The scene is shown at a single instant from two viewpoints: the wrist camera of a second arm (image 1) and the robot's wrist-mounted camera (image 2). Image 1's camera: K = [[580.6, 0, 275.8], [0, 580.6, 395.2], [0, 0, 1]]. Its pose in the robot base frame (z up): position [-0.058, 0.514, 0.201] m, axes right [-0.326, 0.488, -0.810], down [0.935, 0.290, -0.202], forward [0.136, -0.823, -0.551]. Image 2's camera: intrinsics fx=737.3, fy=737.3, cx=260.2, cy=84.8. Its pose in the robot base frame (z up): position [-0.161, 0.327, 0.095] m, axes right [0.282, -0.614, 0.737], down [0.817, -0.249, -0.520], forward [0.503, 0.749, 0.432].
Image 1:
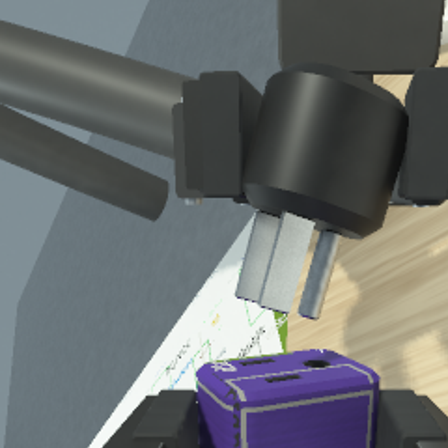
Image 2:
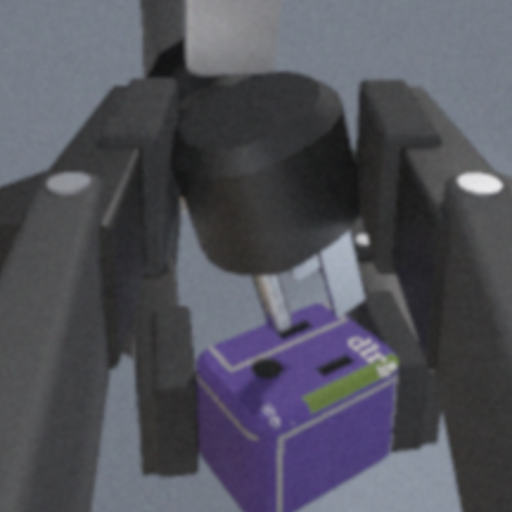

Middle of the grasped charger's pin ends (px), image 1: (282, 311)
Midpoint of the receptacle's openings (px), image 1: (292, 366)
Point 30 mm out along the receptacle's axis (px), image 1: (294, 216)
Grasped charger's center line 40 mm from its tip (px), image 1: (339, 106)
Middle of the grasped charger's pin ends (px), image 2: (305, 305)
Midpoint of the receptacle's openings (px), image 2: (292, 356)
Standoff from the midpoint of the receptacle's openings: 11.5 mm
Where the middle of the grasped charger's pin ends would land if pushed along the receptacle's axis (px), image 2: (304, 357)
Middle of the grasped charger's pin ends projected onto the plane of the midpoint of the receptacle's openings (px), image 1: (282, 366)

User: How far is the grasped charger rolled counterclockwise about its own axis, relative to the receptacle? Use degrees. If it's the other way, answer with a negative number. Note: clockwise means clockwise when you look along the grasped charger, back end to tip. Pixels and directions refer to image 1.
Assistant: -1.8

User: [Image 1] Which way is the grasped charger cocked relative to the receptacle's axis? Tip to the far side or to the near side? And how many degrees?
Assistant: Near side, 8.4 degrees

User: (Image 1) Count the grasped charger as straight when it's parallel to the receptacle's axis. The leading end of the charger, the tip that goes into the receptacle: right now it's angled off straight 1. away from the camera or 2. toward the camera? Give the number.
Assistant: 2

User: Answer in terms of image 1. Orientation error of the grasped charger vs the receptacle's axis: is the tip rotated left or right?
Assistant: Left

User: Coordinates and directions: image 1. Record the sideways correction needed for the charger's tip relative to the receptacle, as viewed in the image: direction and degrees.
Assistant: Right, 15.0°

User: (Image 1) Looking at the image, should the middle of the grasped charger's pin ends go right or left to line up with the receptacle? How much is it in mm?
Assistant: Right, 2.1 mm

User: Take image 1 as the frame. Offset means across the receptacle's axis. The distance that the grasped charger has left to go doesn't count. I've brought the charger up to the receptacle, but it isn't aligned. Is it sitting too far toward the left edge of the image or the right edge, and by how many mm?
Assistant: The left edge, 2.1 mm

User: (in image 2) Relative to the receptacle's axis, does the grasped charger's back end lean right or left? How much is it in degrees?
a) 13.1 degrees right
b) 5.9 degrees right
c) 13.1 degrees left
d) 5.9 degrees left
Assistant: c

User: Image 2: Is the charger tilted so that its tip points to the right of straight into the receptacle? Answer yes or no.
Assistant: yes
